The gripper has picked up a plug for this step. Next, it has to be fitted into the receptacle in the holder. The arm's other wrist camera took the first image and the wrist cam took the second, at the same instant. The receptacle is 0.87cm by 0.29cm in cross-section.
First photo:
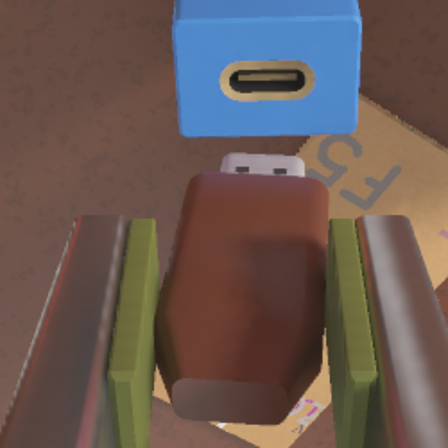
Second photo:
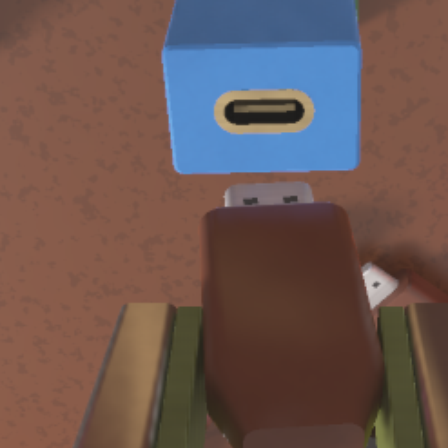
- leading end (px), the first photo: (263, 163)
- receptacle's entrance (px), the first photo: (267, 80)
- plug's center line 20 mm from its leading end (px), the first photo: (245, 287)
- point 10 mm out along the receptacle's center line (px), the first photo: (269, 126)
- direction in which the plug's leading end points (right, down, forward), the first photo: [0.09, -0.58, 0.81]
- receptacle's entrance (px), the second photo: (264, 111)
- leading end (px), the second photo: (268, 193)
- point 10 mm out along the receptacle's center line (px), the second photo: (262, 155)
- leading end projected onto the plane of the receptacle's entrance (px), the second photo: (270, 112)
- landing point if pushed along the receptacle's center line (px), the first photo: (260, 80)
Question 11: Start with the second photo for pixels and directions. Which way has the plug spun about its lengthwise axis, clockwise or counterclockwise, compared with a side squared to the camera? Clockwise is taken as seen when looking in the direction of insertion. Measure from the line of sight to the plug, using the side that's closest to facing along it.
clockwise
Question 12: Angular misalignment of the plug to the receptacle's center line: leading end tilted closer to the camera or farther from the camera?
closer
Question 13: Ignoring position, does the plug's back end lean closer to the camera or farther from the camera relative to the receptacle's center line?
farther
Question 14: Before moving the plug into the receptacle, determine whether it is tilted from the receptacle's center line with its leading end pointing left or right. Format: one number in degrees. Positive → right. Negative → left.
-5
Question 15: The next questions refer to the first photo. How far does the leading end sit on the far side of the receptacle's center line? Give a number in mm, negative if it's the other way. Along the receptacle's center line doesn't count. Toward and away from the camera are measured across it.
0
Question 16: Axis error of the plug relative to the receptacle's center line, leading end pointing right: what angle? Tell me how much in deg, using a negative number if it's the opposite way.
5
